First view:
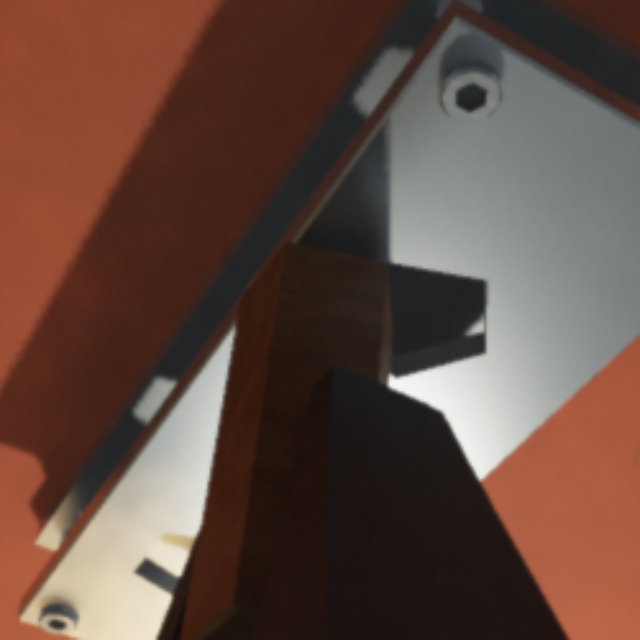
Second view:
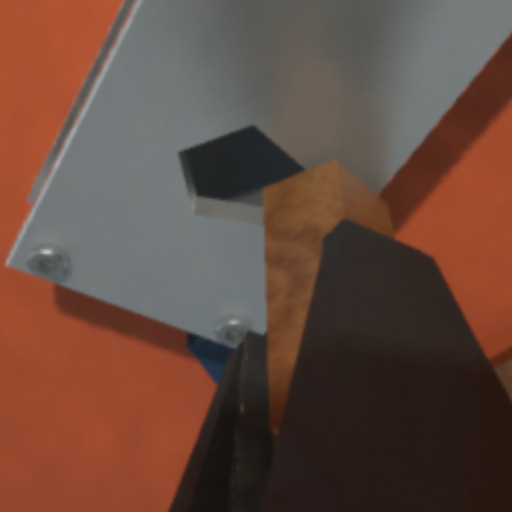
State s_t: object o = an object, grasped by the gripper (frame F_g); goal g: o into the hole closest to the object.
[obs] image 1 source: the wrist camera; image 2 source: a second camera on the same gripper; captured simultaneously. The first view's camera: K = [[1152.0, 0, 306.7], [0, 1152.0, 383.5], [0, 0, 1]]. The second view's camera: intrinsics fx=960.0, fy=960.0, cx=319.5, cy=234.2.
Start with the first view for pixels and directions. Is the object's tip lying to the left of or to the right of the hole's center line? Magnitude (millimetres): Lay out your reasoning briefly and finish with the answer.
Leading end at (322, 294), hole at (418, 322)
Gap along the axis ≈ 1.1 mm
Pushed straight in, it lands at (322, 288)
Its miss has a component of 94.9 px to the left
Scale that way ≈ 8.35 px/mm
Offset = 94.9 / 8.35 = 11.4 mm
Final answer: Left, 11.4 mm
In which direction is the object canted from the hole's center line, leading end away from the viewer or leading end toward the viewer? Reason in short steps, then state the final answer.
Leading end at (322, 294)
10 mm back along its center line: (315, 359)
If it were straight, that would be at (320, 353)
The difference has a component of 6.0 px away from the viewer
At about 6.42 px/mm, that's 6.0 / 6.42 = 0.9 mm
Its back end leans asin(0.9 / 10) = 5° that way, so its leading end points toward the viewer
Final answer: Toward
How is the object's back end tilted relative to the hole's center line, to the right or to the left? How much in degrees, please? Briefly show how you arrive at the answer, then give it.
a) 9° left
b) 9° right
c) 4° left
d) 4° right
Leading end at (322, 294)
10 mm back along its center line: (315, 359)
If it were straight, that would be at (320, 353)
The difference has a component of 6.2 px to the left
At about 8.92 px/mm, that's 6.2 / 8.92 = 0.7 mm
Its back end leans asin(0.7 / 10) = 4° that way, so its leading end points to the right
Final answer: c
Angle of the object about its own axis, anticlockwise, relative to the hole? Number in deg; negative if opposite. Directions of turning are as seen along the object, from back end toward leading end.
0
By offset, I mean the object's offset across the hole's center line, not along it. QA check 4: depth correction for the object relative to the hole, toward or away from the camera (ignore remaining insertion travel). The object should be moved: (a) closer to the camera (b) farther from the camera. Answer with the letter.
b
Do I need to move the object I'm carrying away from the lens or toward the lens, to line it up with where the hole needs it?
I need to move it away from the lens.
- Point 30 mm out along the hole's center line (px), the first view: (429, 518)
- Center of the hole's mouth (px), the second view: (241, 179)
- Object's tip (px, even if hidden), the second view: (321, 211)
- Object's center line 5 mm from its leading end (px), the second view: (323, 231)
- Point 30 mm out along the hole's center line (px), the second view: (227, 336)
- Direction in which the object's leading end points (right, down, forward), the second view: [-0.06, -0.61, 0.79]
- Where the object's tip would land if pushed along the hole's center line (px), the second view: (321, 206)
